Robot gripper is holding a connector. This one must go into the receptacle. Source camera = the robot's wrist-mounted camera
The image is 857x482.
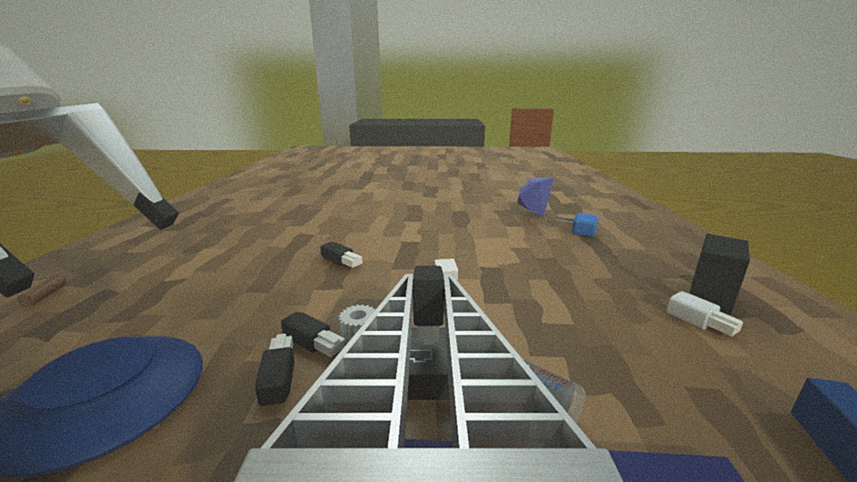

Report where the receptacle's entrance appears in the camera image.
(419, 354)
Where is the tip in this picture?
(428, 337)
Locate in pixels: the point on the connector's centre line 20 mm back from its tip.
(428, 310)
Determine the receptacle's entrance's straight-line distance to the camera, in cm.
21.9 cm
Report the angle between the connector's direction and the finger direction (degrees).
79
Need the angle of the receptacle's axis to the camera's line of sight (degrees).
51
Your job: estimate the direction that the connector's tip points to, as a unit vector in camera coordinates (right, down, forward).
[0.00, 0.84, 0.55]
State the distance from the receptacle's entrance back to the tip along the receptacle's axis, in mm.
5.8
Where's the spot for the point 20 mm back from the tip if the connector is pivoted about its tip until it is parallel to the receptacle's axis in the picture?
(428, 306)
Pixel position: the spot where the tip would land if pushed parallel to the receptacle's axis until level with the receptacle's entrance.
(428, 345)
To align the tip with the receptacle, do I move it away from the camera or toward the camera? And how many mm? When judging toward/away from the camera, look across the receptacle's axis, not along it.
7.5 mm toward
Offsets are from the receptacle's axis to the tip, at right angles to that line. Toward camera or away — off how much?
7.5 mm away from the camera.
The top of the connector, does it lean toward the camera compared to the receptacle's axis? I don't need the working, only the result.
yes
